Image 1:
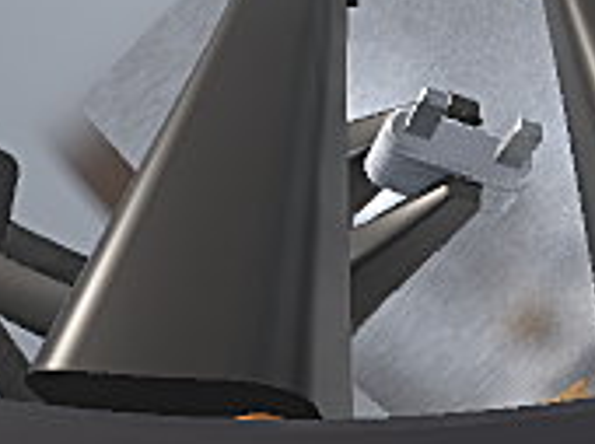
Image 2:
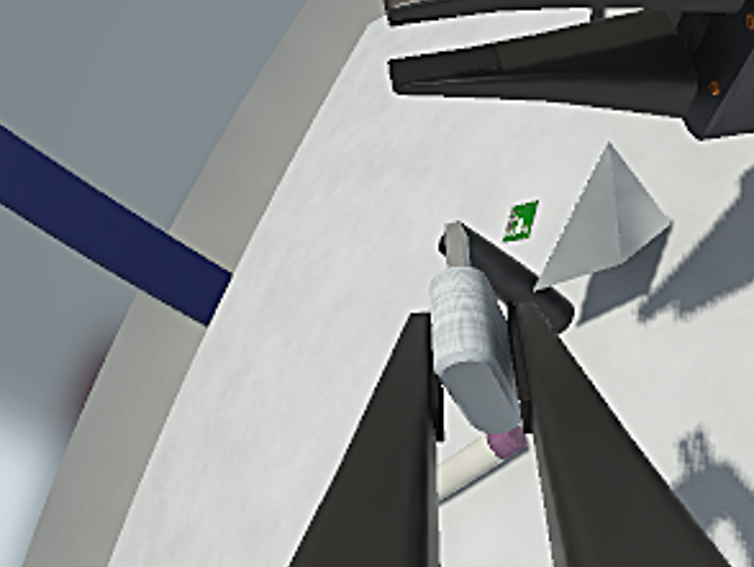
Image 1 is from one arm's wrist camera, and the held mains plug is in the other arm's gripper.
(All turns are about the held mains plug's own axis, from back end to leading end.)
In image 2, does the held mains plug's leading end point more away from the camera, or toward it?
away

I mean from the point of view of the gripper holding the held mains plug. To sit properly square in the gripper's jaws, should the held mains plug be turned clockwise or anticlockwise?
clockwise
